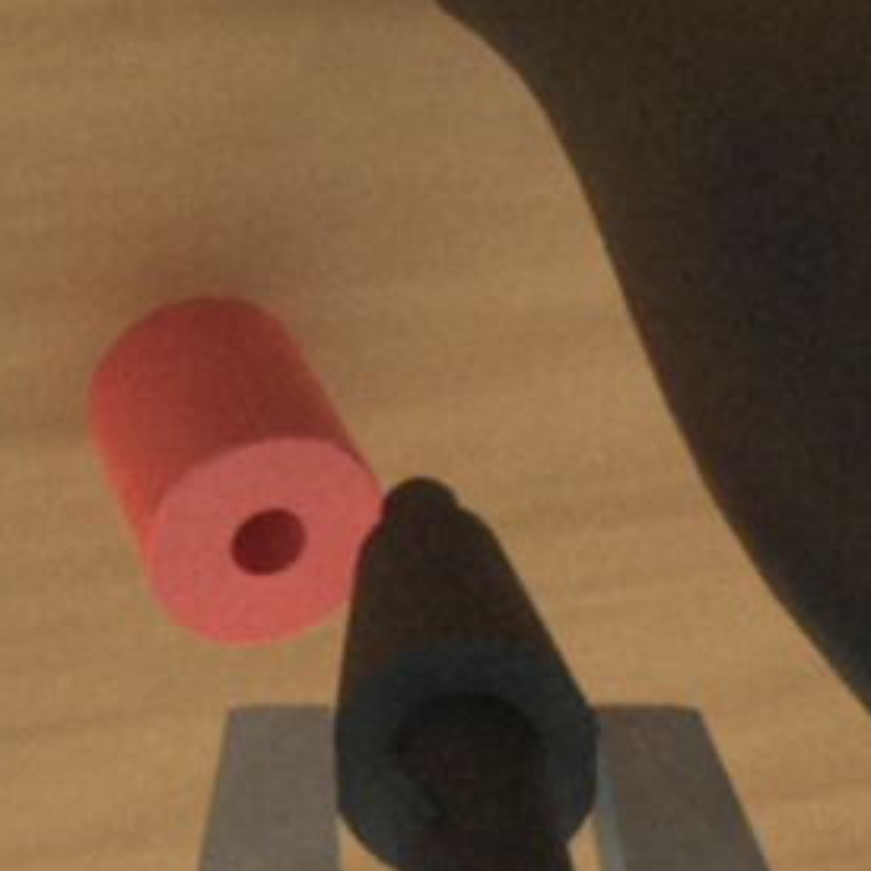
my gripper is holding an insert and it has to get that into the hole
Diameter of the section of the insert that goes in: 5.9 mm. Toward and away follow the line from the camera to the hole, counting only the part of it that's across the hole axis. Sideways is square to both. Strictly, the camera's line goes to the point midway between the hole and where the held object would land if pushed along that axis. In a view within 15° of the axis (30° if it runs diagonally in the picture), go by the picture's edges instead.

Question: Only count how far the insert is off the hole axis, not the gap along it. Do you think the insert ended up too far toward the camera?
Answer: Yes

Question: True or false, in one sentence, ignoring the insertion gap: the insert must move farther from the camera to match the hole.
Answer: True, it must move farther from the camera.

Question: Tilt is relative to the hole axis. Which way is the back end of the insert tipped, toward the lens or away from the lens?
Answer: Toward the lens

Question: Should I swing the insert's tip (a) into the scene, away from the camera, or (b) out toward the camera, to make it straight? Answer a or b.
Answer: b

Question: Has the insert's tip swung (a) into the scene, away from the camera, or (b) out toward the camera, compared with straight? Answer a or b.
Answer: a

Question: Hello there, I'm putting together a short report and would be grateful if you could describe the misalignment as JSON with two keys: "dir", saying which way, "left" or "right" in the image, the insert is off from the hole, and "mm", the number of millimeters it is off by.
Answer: {"dir": "right", "mm": 11.0}

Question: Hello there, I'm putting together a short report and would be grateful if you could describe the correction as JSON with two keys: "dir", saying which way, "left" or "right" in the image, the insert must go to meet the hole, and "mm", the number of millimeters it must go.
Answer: {"dir": "left", "mm": 11.0}

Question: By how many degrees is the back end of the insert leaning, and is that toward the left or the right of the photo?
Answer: 9°, toward the left.
